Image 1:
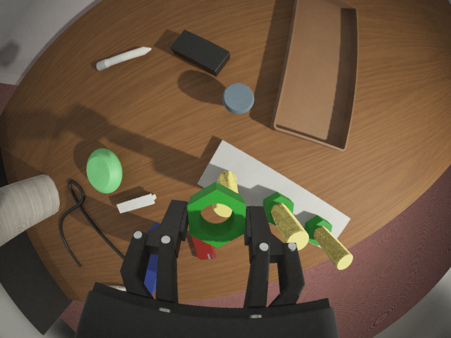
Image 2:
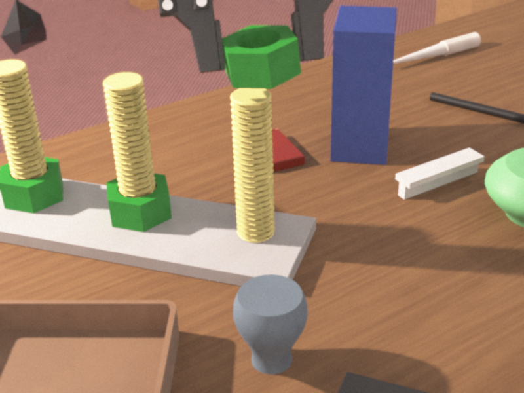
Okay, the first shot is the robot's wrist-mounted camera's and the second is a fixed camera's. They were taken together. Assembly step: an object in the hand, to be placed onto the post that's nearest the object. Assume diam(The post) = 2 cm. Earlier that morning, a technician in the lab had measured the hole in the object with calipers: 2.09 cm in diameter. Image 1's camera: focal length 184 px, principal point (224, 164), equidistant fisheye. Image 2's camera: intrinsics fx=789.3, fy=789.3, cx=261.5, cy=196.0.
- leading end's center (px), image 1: (216, 209)
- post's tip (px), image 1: (225, 205)
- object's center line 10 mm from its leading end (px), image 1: (216, 215)
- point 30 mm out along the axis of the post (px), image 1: (224, 224)
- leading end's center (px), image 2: (263, 73)
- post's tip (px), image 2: (250, 94)
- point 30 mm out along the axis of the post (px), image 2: (248, 33)
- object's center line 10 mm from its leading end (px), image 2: (260, 53)
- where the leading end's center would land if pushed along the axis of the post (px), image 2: (263, 94)
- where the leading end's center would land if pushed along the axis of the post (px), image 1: (217, 203)
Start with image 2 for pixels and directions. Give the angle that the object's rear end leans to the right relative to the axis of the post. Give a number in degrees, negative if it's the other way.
-6
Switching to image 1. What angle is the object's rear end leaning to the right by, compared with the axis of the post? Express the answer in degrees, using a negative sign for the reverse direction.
6
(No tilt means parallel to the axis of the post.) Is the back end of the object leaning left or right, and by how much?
Right, 6°
